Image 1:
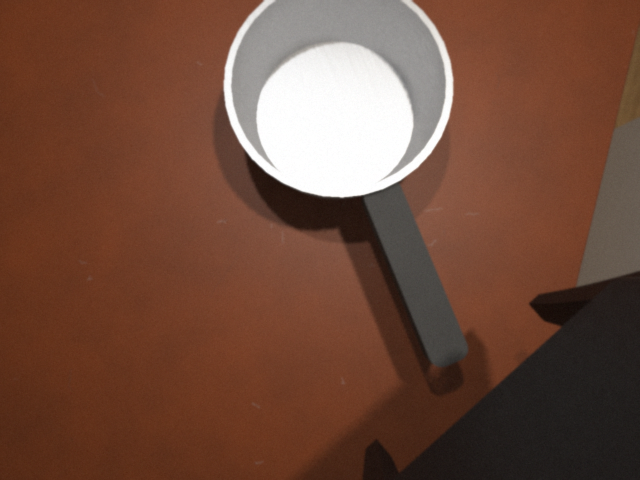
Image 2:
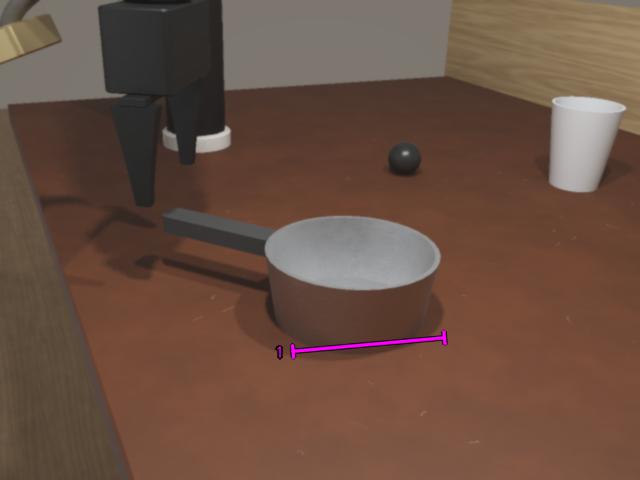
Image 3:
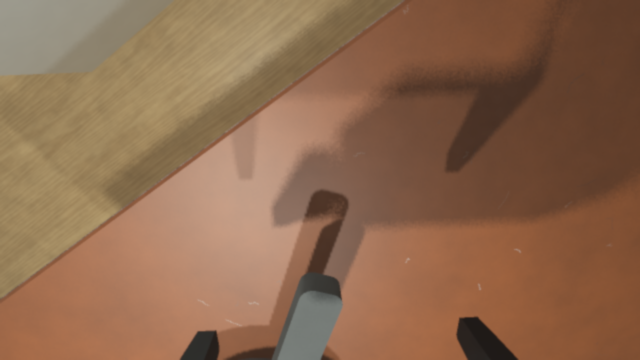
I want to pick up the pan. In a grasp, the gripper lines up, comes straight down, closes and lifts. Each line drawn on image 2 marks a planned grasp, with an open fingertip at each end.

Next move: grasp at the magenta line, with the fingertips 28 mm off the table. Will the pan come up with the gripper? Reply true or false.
false
